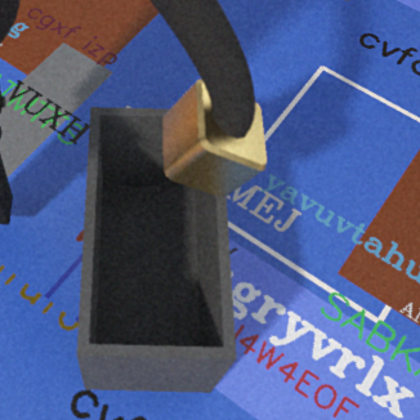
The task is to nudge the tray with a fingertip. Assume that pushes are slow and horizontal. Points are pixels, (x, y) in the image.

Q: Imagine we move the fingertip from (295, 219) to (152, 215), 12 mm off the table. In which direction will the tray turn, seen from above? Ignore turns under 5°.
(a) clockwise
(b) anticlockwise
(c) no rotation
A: b
